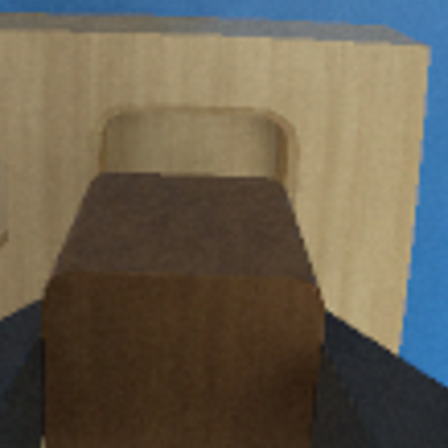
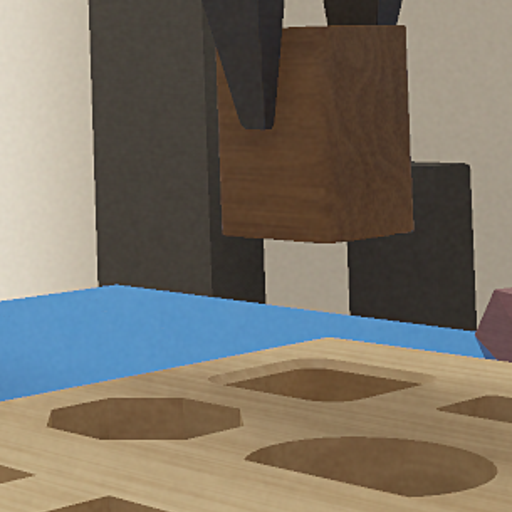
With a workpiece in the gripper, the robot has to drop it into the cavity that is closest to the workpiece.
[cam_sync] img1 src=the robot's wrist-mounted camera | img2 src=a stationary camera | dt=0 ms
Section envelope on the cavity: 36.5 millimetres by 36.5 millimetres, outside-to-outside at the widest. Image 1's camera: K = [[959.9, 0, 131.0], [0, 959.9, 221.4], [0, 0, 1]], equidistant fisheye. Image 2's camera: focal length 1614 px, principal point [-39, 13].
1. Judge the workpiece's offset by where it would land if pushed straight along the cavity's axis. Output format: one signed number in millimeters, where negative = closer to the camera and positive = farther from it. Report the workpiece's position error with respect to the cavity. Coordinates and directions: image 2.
-1

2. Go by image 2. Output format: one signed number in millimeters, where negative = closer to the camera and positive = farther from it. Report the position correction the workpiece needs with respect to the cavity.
1
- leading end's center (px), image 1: [184, 270]
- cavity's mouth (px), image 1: [191, 208]
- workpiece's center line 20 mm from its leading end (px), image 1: [182, 318]
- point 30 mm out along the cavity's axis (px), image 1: [190, 258]
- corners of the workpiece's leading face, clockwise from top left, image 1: [86, 170], [290, 178], [276, 364], [85, 356]
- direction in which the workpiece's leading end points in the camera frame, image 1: [0.07, -0.29, 0.95]
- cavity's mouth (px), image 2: [321, 378]
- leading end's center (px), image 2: [317, 233]
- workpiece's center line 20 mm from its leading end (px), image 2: [313, 144]
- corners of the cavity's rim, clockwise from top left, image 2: [205, 379], [310, 357], [439, 377], [334, 402]
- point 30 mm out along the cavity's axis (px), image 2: [316, 244]
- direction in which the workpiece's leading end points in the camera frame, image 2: [0.03, 1.00, -0.03]
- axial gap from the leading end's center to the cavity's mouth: 3.3 cm
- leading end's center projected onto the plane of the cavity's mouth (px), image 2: [322, 379]
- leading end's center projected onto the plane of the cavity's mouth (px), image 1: [186, 213]
